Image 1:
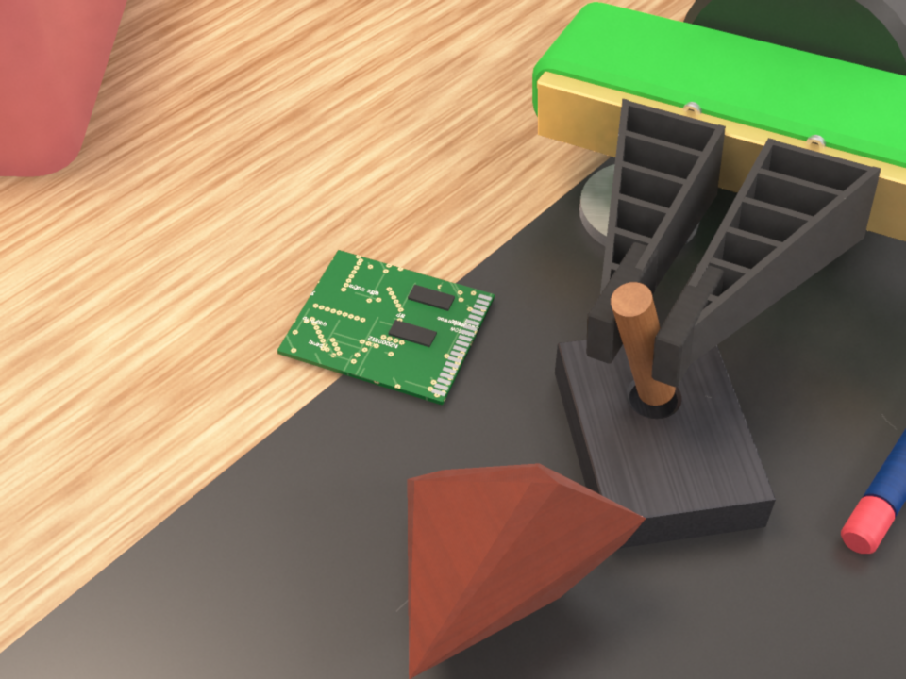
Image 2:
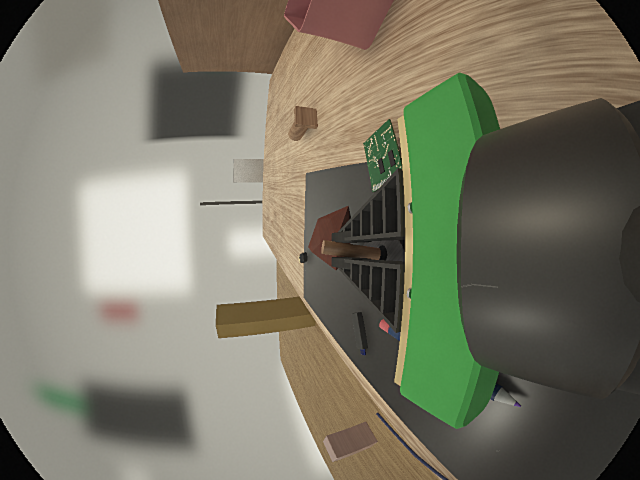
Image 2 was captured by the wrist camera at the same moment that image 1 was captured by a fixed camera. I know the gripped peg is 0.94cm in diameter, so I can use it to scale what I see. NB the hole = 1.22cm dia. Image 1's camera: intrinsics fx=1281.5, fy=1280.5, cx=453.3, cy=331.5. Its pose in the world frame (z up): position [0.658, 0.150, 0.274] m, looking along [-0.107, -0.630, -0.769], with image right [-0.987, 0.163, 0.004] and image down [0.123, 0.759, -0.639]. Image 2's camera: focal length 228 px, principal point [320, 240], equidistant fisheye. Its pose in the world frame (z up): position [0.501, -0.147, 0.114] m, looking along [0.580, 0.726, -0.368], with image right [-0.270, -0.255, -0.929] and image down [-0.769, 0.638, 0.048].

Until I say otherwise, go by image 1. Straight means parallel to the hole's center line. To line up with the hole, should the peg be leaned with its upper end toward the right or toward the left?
Its upper end should be leaned toward the right.
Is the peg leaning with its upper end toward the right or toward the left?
Its upper end is leaning toward the left.
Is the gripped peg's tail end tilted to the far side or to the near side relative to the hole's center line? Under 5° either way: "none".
near side
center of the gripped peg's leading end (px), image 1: [656, 389]
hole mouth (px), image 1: [653, 396]
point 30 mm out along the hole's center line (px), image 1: [669, 320]
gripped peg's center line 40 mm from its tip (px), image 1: [631, 300]
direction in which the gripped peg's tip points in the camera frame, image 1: [0.27, 0.54, 0.80]
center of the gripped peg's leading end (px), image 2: [377, 254]
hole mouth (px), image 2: [381, 253]
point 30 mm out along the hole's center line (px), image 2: [345, 257]
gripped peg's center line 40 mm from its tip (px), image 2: [323, 247]
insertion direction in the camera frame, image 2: [0.93, -0.05, 0.37]
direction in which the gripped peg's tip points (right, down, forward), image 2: [0.98, 0.14, 0.15]
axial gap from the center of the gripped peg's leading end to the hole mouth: 3.2 mm
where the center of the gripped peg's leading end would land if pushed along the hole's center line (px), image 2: [381, 254]
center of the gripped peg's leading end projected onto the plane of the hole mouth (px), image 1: [654, 396]
